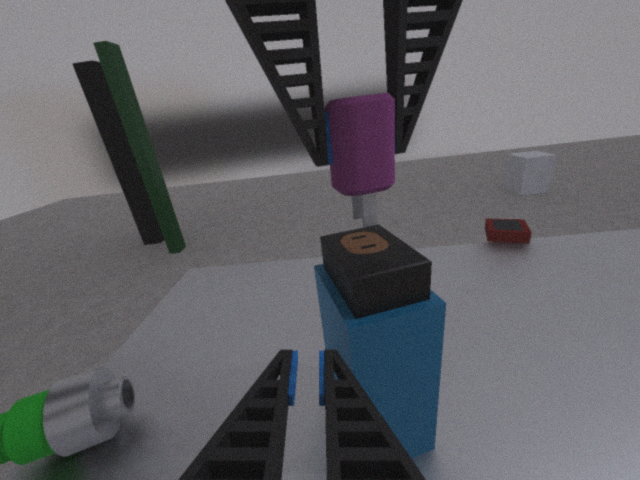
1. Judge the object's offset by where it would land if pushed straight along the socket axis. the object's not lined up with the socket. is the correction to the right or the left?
to the left
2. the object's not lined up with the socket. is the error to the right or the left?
to the right
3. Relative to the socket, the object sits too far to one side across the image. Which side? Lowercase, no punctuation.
right
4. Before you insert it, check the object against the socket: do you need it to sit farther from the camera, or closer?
Farther
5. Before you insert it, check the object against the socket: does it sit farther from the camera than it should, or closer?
Closer
